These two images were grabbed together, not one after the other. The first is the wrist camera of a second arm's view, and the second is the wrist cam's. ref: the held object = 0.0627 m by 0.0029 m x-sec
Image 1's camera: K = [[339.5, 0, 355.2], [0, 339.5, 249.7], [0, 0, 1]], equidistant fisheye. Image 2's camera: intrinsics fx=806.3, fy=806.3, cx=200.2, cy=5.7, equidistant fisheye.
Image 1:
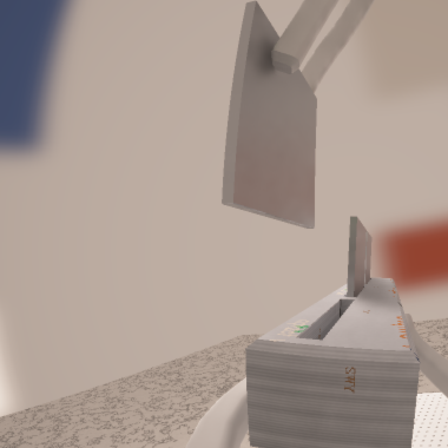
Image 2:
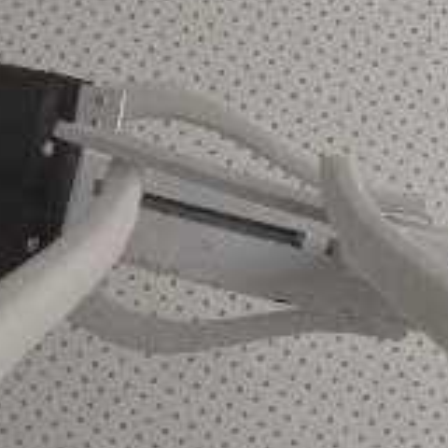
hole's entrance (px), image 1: [334, 312]
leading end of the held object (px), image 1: [281, 219]
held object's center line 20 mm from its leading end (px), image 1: [283, 154]
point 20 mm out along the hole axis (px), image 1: [337, 242]
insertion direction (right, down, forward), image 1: [-0.04, 1.00, -0.02]
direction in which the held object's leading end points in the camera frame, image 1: [0.00, 1.00, -0.02]
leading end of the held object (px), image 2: [209, 167]
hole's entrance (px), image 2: [197, 214]
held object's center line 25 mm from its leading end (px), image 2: [207, 171]
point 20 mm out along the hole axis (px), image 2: [194, 225]
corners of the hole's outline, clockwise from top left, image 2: [94, 178], [305, 232], [301, 248], [90, 194]
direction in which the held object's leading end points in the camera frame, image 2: [0.03, 0.16, 0.99]
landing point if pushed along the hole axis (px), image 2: [211, 159]
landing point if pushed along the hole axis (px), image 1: [277, 308]
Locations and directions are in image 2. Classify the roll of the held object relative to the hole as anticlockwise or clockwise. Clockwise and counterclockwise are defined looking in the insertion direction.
clockwise
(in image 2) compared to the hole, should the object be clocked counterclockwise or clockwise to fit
counterclockwise
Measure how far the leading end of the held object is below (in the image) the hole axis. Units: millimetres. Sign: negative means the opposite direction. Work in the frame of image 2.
-16.6
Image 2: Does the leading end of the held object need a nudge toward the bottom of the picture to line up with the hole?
yes
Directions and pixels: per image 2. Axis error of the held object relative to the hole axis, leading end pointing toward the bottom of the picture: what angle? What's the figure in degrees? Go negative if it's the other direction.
3
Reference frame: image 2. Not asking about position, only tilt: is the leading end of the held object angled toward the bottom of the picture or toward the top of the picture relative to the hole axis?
down
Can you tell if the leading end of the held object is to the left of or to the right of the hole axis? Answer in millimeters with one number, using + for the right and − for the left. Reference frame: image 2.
4.0
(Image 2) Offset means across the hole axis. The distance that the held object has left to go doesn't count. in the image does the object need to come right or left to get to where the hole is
left
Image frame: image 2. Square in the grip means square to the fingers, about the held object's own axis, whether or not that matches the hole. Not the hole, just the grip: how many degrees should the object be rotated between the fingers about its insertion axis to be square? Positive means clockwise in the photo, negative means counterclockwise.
-18°
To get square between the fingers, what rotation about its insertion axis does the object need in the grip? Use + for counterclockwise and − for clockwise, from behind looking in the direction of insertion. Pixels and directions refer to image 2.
18°
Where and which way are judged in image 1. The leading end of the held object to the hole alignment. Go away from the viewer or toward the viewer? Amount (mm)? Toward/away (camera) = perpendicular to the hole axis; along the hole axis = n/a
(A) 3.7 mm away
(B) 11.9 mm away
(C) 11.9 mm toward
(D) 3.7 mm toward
D
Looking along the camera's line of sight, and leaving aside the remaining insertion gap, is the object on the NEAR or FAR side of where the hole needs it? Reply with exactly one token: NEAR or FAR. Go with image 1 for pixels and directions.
FAR
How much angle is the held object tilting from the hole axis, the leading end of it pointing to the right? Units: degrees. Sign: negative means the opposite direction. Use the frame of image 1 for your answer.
3
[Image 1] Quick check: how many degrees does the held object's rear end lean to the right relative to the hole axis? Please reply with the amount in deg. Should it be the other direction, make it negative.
-3
